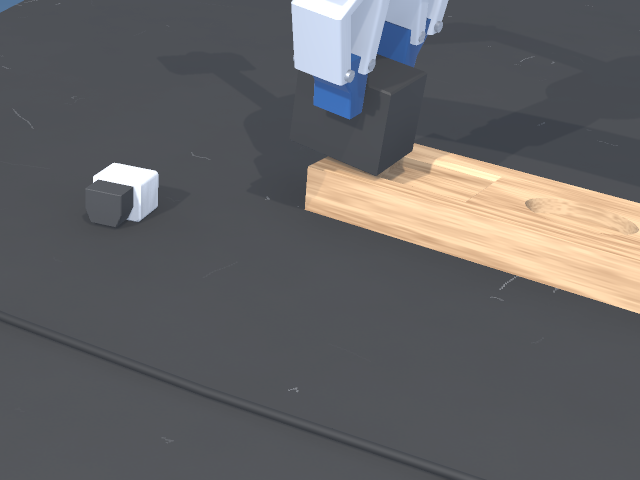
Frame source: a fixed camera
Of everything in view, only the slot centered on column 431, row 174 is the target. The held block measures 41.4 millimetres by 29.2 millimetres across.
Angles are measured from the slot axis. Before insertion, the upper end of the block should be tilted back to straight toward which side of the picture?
Left
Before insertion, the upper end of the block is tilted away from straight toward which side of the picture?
Right
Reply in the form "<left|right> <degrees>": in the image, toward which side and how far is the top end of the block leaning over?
right 3.9
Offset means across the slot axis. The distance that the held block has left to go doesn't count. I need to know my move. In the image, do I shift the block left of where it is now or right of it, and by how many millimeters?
Right of it, 33.3 mm
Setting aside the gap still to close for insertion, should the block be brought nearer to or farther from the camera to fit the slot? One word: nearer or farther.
nearer
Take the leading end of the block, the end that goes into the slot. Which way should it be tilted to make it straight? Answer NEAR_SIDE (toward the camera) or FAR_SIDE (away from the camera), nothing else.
NEAR_SIDE
